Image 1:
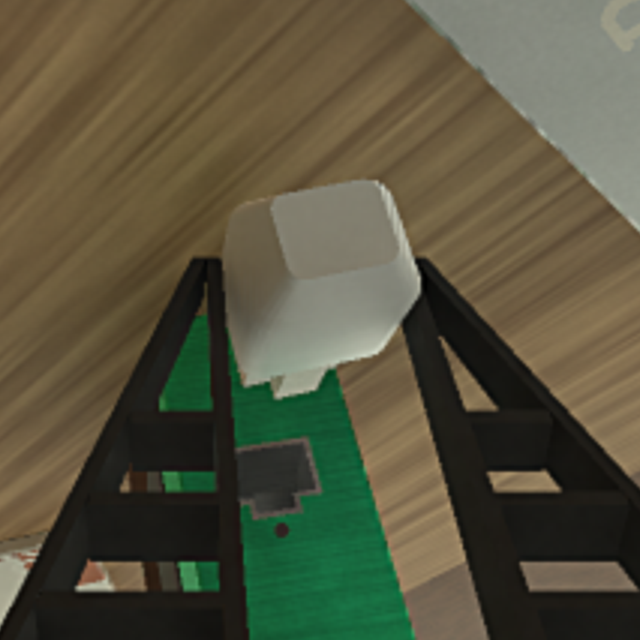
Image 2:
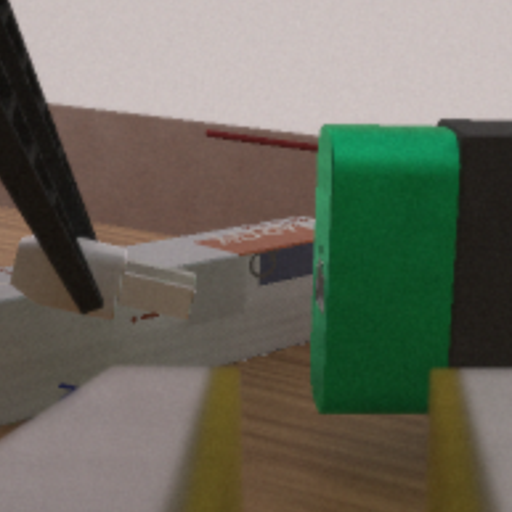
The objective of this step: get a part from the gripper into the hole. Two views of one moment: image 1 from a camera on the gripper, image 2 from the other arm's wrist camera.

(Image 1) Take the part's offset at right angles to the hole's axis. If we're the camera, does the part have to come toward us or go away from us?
toward us
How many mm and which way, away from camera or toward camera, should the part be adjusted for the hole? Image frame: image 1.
2.6 mm toward the camera.
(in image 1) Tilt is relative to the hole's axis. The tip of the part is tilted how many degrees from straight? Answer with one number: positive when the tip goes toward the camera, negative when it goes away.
-12°
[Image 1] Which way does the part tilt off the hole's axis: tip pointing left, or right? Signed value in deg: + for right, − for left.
-4
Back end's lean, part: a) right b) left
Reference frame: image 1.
a
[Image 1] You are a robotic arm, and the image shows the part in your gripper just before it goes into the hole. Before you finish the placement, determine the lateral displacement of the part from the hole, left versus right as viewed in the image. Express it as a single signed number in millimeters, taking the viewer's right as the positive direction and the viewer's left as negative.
-0.8 mm
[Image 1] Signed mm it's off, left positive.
0.8 mm
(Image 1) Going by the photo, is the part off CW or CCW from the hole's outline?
It's off 4° CCW.
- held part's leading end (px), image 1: (282, 351)
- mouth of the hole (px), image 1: (267, 471)
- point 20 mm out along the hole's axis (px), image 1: (280, 402)
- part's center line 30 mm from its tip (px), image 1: (322, 257)
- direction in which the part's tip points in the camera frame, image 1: [-0.04, 0.43, 0.90]
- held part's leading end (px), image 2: (189, 299)
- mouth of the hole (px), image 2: (320, 288)
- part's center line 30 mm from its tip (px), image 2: (48, 267)
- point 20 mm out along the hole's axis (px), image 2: (226, 287)
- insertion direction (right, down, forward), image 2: [0.99, 0.01, 0.15]
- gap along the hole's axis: 27.7 mm
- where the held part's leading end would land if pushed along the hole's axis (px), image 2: (319, 300)
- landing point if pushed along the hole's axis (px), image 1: (265, 453)
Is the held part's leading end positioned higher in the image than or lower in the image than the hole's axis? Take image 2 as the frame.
lower
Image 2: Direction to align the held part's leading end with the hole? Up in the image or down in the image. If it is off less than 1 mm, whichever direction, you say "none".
up
